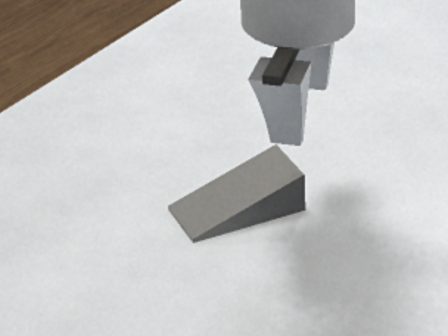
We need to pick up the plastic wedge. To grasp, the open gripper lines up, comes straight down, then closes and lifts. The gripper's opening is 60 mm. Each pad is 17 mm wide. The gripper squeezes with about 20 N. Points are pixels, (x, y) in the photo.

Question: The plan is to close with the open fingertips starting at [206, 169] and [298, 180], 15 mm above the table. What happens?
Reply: A finger hits the plastic wedge on the way in.
